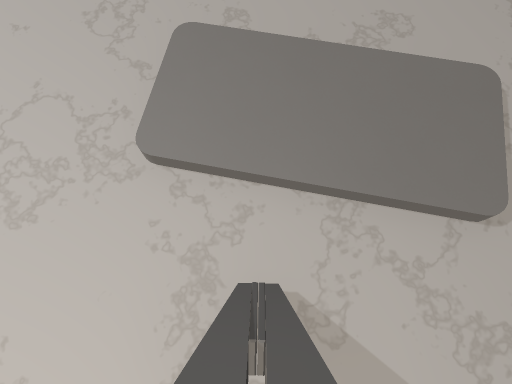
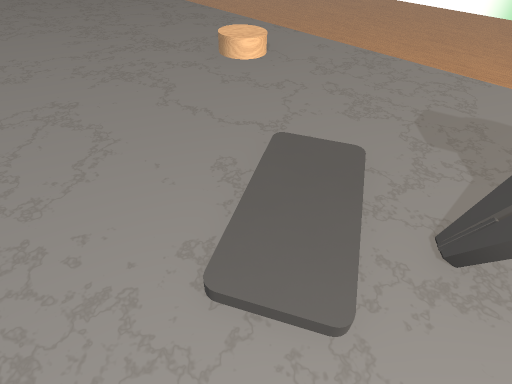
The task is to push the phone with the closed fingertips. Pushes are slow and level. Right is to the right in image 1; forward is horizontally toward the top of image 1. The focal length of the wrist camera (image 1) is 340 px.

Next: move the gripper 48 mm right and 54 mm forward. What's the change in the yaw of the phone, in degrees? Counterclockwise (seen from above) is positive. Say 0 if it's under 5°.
19

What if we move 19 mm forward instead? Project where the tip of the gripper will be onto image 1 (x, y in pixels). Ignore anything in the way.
[258, 241]

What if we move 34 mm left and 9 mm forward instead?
[160, 269]

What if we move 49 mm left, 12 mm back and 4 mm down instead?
[113, 335]

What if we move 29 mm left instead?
[173, 296]
